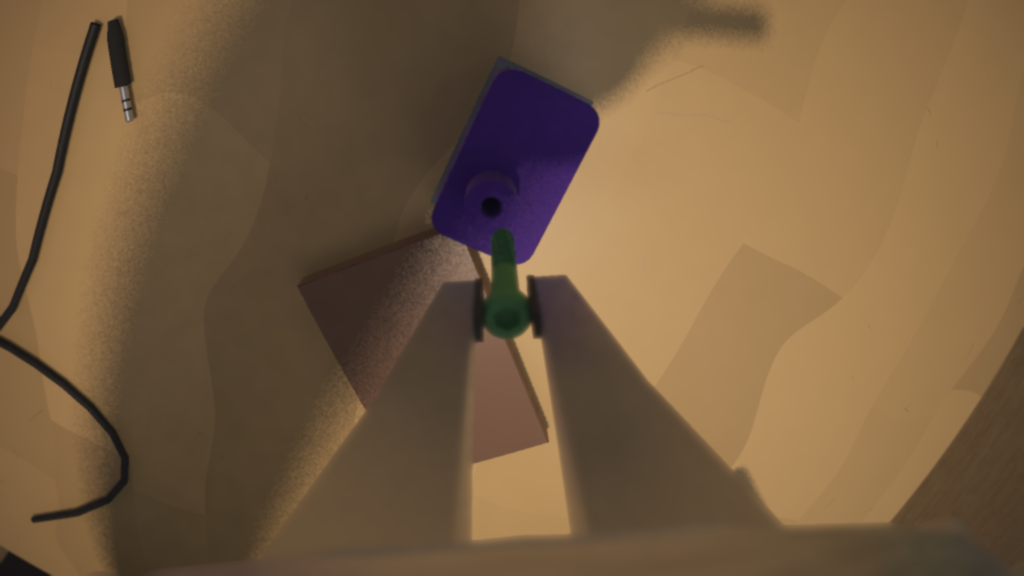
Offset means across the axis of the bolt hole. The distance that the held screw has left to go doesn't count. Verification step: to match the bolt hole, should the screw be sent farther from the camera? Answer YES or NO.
NO
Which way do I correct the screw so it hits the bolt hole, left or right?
left
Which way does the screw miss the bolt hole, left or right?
right
